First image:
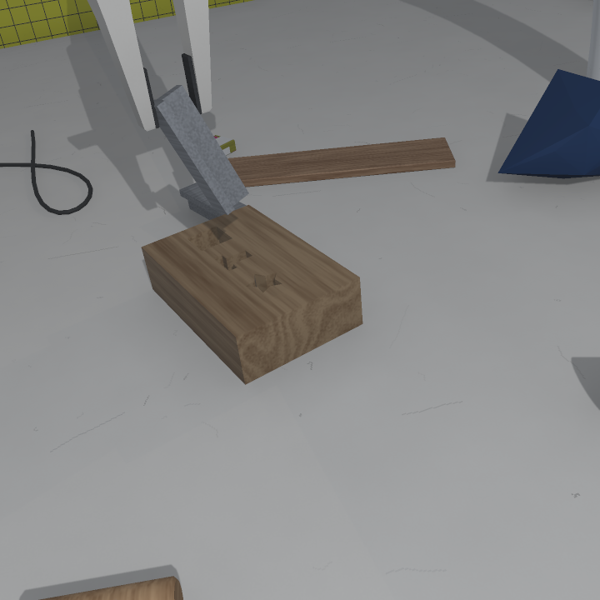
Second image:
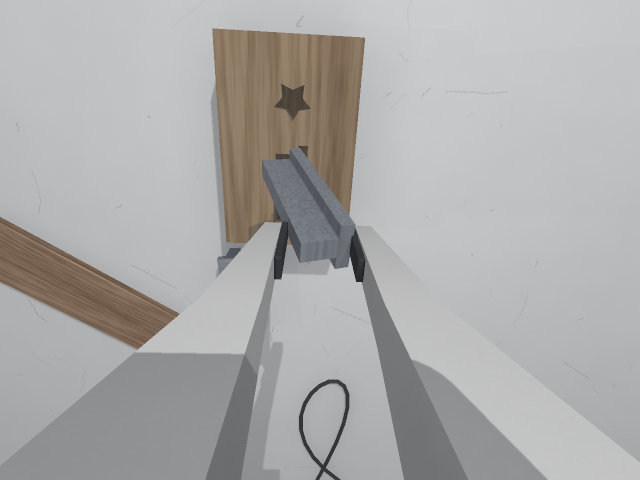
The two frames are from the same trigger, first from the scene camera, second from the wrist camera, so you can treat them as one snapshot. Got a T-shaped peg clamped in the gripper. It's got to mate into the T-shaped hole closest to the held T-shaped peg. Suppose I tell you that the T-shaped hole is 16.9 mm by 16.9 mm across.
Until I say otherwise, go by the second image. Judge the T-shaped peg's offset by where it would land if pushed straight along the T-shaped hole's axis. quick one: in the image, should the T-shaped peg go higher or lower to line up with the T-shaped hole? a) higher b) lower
b
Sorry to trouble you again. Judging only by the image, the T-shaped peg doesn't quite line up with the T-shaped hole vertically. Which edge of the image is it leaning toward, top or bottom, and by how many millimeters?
Top, 4 mm
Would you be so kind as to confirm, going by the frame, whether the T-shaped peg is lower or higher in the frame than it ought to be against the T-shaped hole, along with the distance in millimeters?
Higher, 4 mm
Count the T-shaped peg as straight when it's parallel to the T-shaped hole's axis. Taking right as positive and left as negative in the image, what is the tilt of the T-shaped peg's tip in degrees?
-17°
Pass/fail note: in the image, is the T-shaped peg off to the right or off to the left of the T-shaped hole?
Off to the left
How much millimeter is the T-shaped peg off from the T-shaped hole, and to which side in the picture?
3 mm to the left
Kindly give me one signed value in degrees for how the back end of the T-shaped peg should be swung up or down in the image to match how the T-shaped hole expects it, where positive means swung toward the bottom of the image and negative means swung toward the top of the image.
-13°
